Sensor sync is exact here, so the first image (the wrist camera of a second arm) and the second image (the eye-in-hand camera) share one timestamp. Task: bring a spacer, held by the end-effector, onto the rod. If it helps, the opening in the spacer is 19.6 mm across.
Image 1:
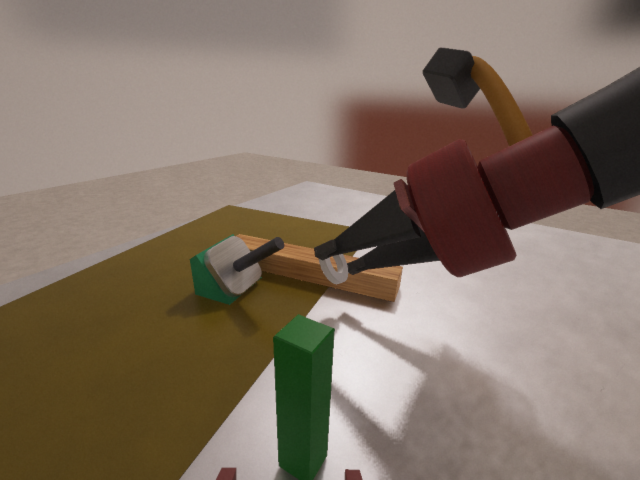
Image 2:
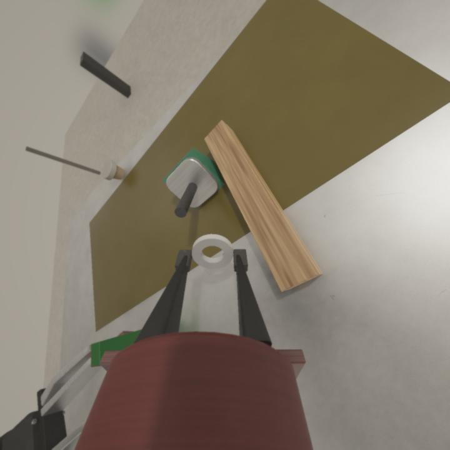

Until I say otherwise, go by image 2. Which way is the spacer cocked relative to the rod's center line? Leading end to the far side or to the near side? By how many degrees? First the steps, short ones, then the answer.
If it were straight, the spacer would be seen about 44° from end-on
It's seen about 43° from end-on
Its back end leans 44 - 43 = 1° to the near side, so its leading end points to the far side
Final answer: Far side, 1°

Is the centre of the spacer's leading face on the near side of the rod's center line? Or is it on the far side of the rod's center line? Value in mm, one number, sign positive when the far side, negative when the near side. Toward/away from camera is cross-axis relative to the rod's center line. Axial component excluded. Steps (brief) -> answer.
Image 2: leading end at [212, 249], rod at [180, 212]
Image 1: leading end at [330, 264], rod at [279, 242]
Let g be the gap along the axis, d the offset away from image 2's camera, and s the offset to the right in image 2
s ≈ 36.8 mm
In image 2 it looks 17.2 mm out along the axis: 0.59 g + 0.8 d - 0.14 s = 17.2
In image 1 it looks 27.9 mm out along the axis: 0.79 g - 0.51 d + 0.34 s = 27.9
Solving: g = 25.4 mm, d = 9.2 mm
Final answer: 9.2

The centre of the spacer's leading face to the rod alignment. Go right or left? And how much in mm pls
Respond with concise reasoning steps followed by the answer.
Leading end at [212, 249], rod at [180, 212]
Gap along the axis ≈ 25.5 mm
Pushed straight on, it lands at [216, 231]
Its miss has a component of 39.5 px right
Scale that way ≈ 1.07 px/mm
Offset = 39.5 / 1.07 = 36.9 mm
Final answer: Left, 36.9 mm
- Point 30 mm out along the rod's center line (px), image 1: [306, 228]
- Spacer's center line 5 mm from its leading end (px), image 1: [335, 262]
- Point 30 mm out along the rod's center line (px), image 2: [170, 232]
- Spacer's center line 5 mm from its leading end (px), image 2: [212, 253]
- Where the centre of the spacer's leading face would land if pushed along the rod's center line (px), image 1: [307, 274]
